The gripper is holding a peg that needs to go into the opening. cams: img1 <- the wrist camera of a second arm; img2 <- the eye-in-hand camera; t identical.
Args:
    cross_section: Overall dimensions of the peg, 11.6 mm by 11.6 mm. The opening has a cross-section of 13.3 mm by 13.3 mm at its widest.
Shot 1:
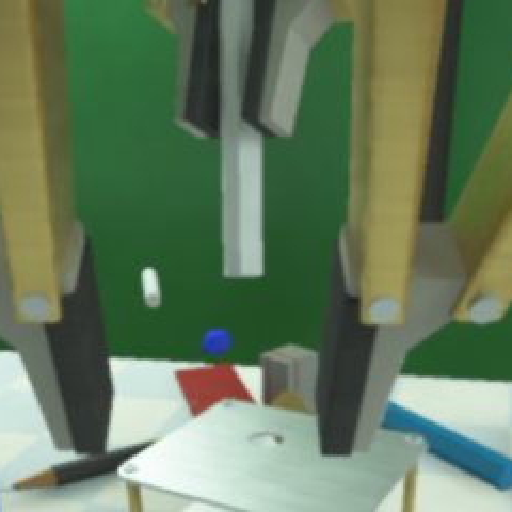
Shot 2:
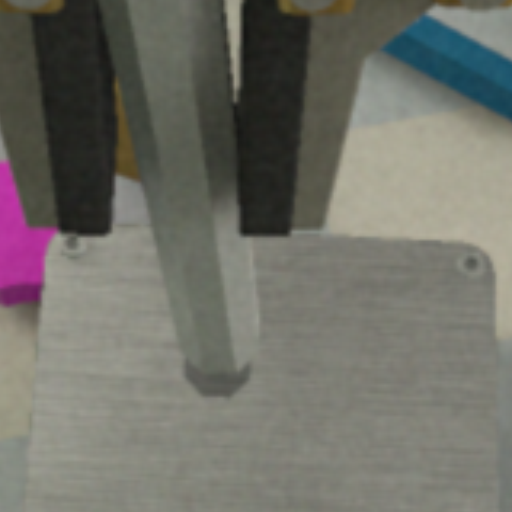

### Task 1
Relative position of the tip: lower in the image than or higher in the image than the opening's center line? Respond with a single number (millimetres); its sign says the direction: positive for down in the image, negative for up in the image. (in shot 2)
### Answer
11

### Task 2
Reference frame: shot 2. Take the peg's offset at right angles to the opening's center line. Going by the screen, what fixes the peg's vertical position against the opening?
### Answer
Bring it higher

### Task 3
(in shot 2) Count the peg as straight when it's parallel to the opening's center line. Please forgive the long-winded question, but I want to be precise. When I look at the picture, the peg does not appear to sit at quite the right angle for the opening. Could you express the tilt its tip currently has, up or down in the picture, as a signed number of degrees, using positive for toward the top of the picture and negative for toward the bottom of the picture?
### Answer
-14°

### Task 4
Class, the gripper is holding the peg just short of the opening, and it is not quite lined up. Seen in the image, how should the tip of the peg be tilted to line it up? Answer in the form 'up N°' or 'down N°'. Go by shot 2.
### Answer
up 14°

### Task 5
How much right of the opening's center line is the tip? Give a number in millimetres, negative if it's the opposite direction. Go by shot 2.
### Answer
-1
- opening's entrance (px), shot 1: [265, 439]
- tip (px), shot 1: [243, 275]
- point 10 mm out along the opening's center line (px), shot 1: [264, 415]
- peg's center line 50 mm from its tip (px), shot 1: [240, 106]
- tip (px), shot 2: [220, 338]
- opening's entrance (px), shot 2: [217, 364]
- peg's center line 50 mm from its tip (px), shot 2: [185, 130]
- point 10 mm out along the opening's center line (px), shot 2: [218, 352]
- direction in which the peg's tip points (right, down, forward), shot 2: [0.09, 0.48, 0.87]
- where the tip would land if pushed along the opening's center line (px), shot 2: [214, 419]
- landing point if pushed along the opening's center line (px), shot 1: [250, 451]

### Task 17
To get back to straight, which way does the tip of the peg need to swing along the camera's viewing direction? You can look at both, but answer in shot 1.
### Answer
Away from the camera

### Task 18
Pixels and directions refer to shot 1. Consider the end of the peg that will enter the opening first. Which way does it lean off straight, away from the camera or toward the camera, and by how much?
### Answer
Toward the camera, 15°
